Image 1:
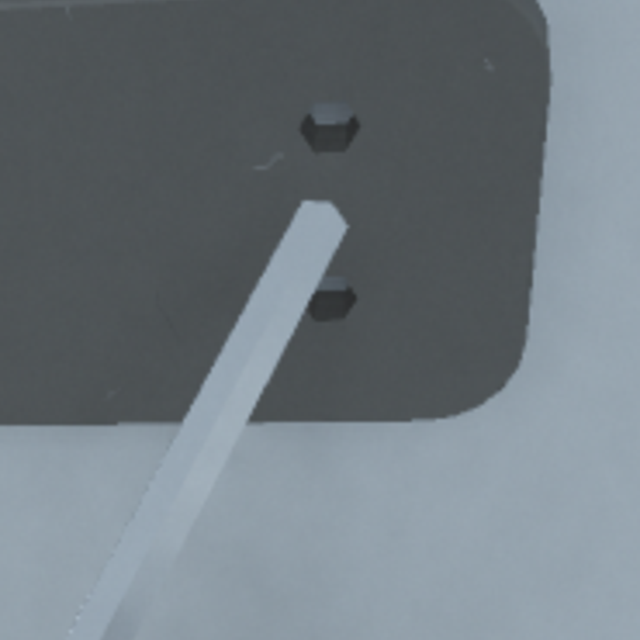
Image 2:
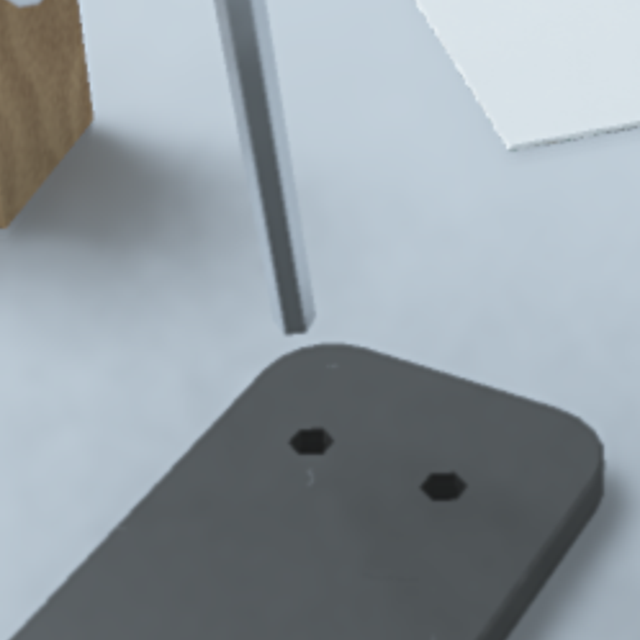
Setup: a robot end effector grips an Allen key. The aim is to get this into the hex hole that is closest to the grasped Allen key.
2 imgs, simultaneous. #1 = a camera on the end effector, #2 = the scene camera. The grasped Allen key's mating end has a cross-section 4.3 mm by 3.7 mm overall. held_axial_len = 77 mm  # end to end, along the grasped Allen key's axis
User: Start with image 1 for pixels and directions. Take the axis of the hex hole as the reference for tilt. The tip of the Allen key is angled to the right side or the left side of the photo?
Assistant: It is angled to the right side.

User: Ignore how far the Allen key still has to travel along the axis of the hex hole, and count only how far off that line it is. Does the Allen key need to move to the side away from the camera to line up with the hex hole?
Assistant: Yes

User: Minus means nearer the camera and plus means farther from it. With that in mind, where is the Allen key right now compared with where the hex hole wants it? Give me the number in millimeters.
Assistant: -1 mm

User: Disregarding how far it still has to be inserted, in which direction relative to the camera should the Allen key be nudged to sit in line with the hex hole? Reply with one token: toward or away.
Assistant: away

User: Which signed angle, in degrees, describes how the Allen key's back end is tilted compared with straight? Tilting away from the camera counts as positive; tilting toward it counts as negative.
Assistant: +9°
